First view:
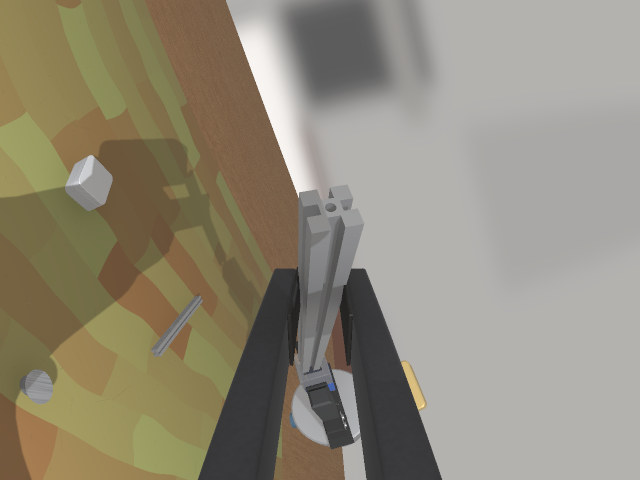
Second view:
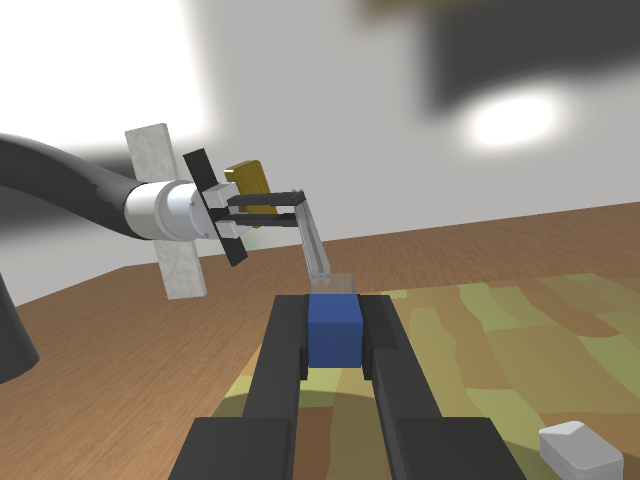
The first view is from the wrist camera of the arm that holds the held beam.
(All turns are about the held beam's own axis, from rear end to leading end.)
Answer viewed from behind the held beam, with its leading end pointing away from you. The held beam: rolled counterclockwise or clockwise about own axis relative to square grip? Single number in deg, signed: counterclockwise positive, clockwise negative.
+15
